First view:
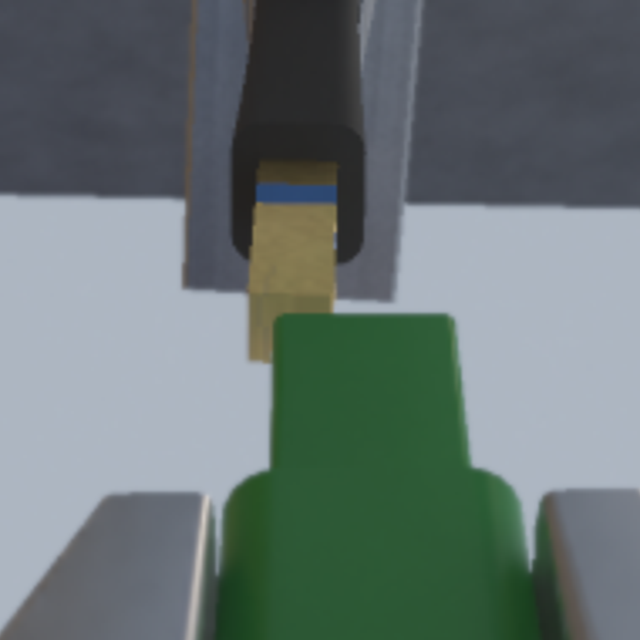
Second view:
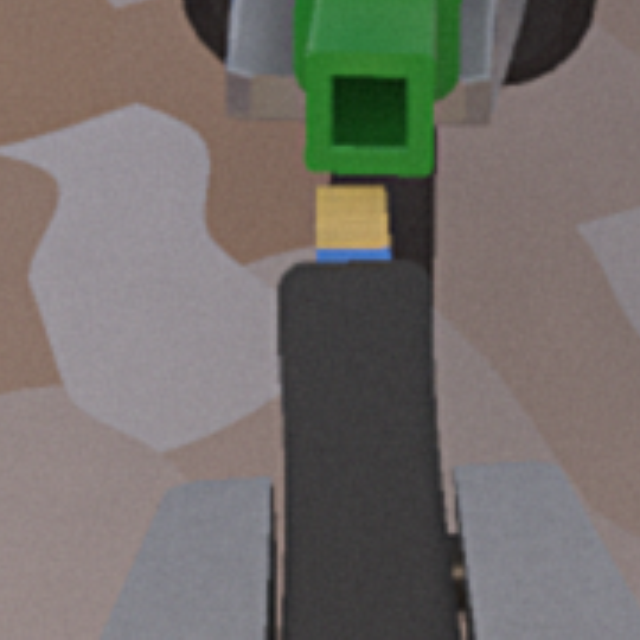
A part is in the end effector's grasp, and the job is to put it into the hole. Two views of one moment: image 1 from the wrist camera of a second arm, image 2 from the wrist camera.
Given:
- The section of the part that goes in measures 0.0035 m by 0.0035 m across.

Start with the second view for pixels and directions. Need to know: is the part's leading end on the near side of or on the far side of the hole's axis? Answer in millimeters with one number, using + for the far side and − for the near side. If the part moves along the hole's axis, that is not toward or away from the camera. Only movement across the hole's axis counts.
2.9
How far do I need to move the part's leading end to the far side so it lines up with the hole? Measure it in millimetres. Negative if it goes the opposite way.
-2.9
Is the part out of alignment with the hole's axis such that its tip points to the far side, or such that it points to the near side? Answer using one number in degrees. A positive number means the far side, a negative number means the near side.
2
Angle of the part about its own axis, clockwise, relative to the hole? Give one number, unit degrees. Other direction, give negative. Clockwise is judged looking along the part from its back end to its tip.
-1
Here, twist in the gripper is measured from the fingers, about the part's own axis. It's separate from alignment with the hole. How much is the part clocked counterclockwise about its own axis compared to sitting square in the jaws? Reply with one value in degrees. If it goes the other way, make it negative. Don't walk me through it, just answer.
-3
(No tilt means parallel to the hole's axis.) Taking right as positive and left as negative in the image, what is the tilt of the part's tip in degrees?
-3°
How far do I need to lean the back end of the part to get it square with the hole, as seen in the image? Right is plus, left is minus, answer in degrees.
-3°
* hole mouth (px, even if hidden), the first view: (364, 393)
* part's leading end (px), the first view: (290, 329)
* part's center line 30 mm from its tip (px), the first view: (307, 28)
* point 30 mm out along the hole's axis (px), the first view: (352, 97)
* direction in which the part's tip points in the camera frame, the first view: [0.00, 0.54, -0.84]
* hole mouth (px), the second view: (369, 113)
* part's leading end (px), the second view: (350, 217)
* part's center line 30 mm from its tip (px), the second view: (364, 534)
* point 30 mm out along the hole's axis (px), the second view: (345, 393)
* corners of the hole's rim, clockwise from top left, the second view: (333, 77), (407, 79), (405, 149), (332, 147)
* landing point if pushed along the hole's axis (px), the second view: (355, 163)
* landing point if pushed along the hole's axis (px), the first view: (289, 410)
